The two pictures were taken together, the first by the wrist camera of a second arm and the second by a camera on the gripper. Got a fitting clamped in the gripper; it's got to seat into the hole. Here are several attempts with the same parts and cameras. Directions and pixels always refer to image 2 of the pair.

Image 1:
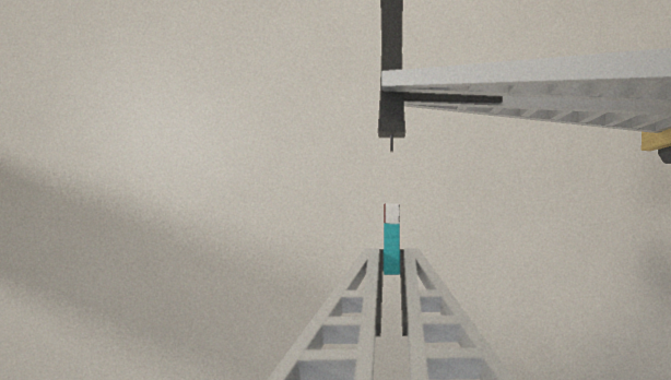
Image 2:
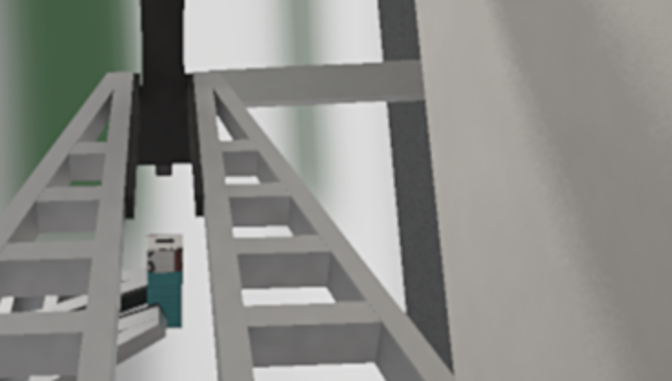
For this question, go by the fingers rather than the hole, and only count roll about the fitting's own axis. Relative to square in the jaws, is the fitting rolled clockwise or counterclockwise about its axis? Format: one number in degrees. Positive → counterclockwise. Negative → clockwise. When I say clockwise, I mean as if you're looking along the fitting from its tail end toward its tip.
0

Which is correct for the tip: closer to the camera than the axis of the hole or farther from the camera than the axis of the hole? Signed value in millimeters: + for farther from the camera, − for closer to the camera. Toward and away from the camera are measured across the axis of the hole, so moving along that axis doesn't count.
0.0

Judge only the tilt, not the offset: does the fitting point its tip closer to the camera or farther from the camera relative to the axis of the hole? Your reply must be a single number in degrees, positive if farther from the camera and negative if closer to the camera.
0

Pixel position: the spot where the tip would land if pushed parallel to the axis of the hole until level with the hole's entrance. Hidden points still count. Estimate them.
(164, 241)

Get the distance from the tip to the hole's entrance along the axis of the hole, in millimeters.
17.6

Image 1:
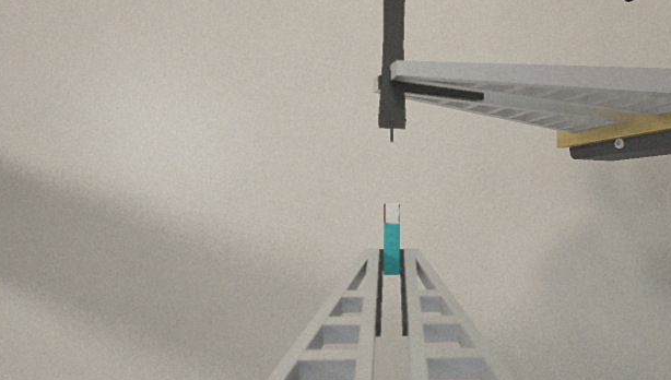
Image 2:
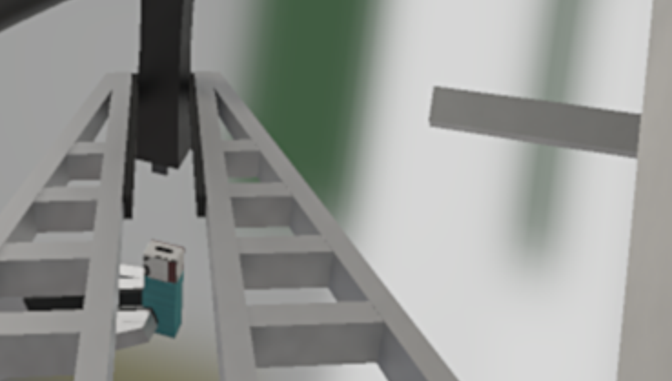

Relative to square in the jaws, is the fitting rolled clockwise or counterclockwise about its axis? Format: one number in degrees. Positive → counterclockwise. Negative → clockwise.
-21

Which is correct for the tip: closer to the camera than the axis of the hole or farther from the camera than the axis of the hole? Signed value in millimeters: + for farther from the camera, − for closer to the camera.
0.4

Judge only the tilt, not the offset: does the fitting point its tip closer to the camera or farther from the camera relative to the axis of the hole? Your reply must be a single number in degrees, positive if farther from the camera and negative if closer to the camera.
2

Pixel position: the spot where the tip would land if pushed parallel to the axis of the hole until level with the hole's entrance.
(158, 248)

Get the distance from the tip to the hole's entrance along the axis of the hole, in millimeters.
20.8
